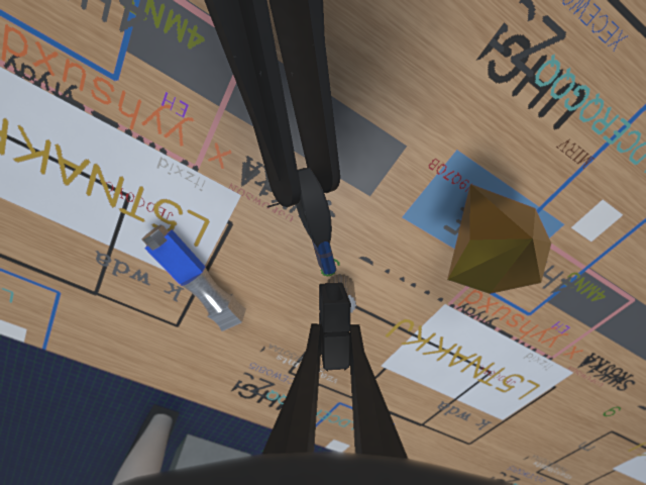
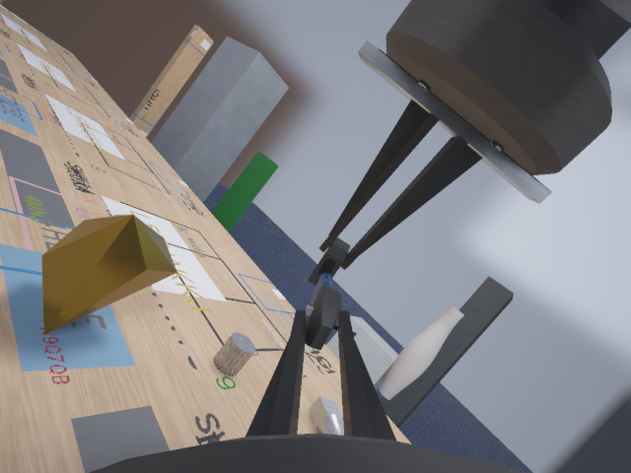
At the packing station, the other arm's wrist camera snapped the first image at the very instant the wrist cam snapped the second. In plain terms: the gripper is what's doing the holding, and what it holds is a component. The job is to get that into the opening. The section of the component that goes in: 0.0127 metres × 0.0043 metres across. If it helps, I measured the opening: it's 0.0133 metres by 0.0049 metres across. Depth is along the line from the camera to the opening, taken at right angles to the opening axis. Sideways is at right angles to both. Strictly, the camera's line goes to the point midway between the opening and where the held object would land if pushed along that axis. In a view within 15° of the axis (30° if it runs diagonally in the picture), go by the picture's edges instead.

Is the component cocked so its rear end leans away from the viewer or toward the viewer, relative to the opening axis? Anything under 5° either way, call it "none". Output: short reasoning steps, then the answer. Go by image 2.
Tip at (321, 285)
30 mm back along its center line: (321, 332)
If it were straight, that would be at (301, 322)
The difference has a component of 0.9 px away from the viewer
At about 2.6 px/mm, that's 0.9 / 2.6 = 0.3 mm
Its rear end leans asin(0.3 / 30) = 1° that way, so its tip points toward the viewer
Final answer: none

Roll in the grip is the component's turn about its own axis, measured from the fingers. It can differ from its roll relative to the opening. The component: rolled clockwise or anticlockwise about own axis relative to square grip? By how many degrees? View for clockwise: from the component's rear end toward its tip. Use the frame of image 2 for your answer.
23° clockwise

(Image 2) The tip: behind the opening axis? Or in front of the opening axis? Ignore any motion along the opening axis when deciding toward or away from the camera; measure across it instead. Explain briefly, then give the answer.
Image 2: tip at (321, 285), opening at (325, 271)
Image 1: tip at (327, 267), opening at (333, 292)
Let g be the gap along the axis, d the offset away from image 2's camera, and s the offset to the right in image 2
s ≈ 1.7 mm
In image 2 it looks 5.5 mm out along the axis: 0.42 g + 0.91 d - 0.01 s = 5.5
In image 1 it looks 7.9 mm out along the axis: 0.92 g + 0.39 d - 0.08 s = 7.9
Solving: g = 7.7 mm, d = 2.5 mm
Final answer: Behind

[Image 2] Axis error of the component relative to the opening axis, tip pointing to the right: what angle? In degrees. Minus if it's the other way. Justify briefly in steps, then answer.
Tip at (321, 285)
30 mm back along its center line: (321, 332)
If it were straight, that would be at (301, 322)
The difference has a component of 22.2 px to the right
At about 3.07 px/mm, that's 22.2 / 3.07 = 7.2 mm
Its rear end leans asin(7.2 / 30) = 14° that way, so its tip points to the left
Final answer: -14

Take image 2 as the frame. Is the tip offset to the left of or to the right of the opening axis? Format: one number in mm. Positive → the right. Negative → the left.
1.7

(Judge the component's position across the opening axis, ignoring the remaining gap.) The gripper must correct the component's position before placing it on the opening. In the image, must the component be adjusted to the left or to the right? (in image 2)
To the left
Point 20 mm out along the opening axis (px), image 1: (334, 232)
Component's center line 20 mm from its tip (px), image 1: (312, 209)
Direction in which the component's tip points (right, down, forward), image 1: [0.24, 0.93, 0.28]
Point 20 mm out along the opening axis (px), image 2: (313, 290)
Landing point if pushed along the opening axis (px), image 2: (325, 278)
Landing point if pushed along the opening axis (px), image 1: (327, 289)
